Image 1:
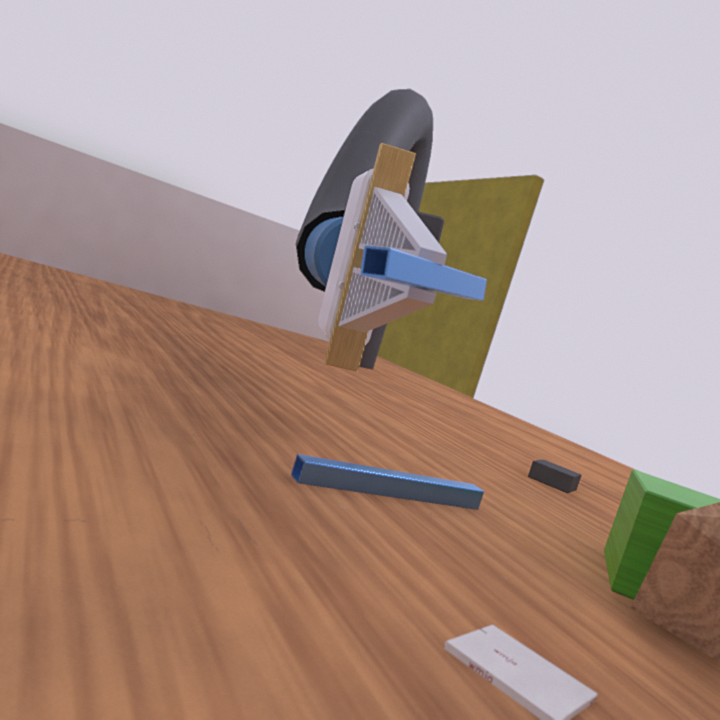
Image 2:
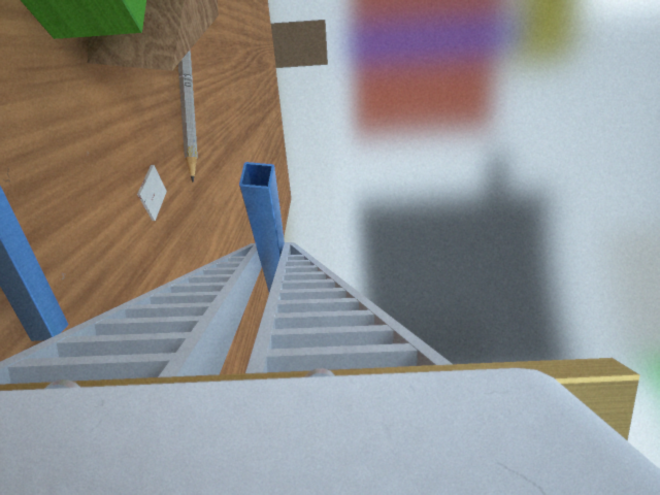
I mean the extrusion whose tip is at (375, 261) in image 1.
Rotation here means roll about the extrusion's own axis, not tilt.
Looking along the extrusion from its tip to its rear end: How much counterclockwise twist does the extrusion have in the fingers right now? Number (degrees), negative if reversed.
7

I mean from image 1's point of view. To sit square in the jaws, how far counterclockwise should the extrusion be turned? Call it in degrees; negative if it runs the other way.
-7
